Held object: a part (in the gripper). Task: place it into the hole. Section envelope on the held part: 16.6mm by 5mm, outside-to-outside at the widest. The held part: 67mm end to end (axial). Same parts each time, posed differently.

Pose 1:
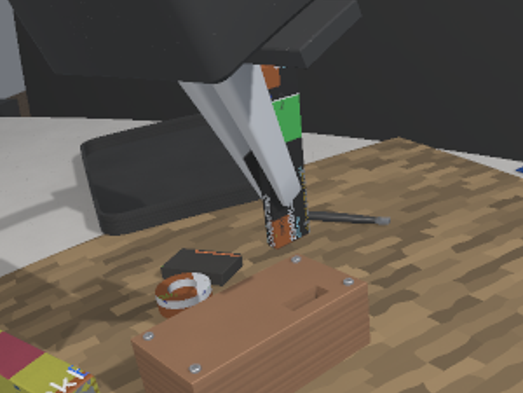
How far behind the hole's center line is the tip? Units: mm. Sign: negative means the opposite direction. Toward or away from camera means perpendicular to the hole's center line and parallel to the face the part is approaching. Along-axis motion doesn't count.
-3.0
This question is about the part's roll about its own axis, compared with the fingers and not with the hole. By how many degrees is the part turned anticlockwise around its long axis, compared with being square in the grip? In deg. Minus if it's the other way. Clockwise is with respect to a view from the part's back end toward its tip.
-6
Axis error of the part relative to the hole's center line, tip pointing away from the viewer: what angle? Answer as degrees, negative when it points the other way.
1
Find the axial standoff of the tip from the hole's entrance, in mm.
27.0 mm

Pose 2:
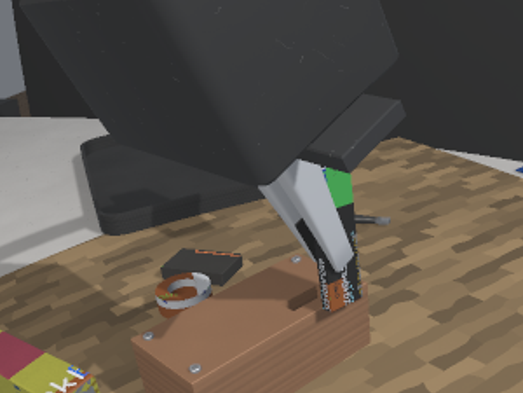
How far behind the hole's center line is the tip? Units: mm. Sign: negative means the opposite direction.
-9.5
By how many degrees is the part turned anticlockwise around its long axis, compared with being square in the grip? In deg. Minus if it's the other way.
0
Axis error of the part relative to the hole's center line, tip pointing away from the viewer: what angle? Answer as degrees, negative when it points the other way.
-9
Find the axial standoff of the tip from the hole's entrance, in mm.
0.9 mm

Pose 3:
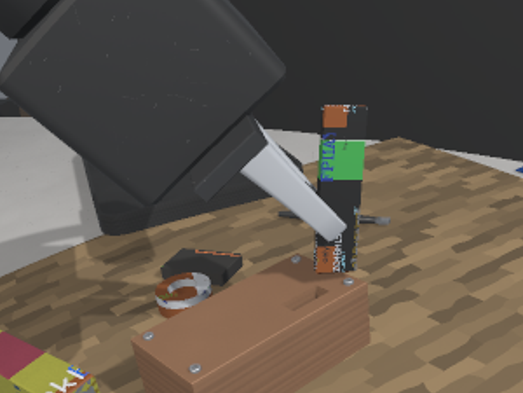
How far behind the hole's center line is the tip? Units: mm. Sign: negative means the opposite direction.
11.2
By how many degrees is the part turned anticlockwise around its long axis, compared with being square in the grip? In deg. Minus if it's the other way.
-2
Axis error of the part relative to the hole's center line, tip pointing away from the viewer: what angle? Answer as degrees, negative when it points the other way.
-7
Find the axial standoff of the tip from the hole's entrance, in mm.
4.6 mm

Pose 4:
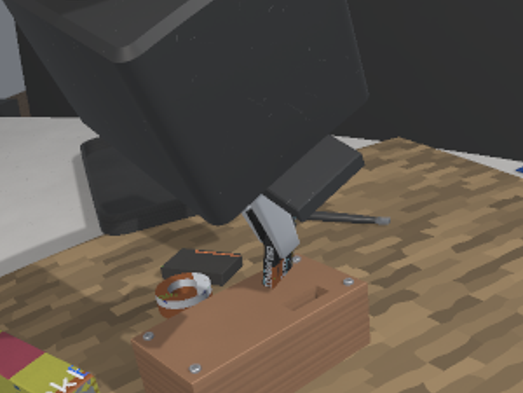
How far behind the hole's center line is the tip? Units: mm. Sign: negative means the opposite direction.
13.8
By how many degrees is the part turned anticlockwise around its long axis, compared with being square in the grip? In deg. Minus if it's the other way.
21
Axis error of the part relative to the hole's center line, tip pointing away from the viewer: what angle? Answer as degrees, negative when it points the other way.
12
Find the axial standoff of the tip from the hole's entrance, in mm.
3.5 mm

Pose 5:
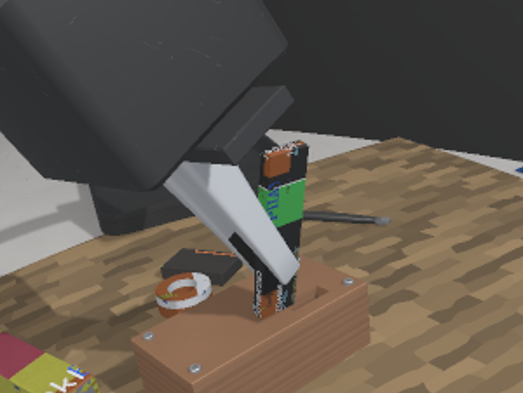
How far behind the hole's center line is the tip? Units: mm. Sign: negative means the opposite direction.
-8.7
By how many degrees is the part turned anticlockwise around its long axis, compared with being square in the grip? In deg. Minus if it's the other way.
1
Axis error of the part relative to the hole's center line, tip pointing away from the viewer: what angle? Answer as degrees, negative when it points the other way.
6
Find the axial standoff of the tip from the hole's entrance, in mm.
1.4 mm
